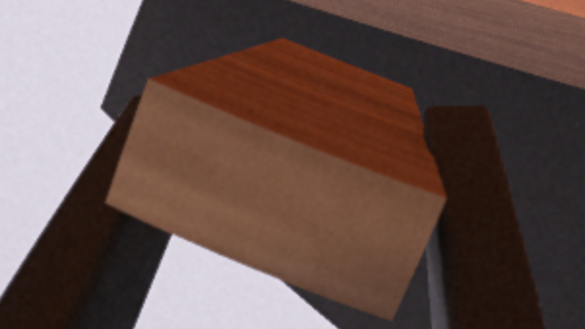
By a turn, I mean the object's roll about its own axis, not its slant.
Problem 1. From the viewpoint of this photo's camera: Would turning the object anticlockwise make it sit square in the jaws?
Yes
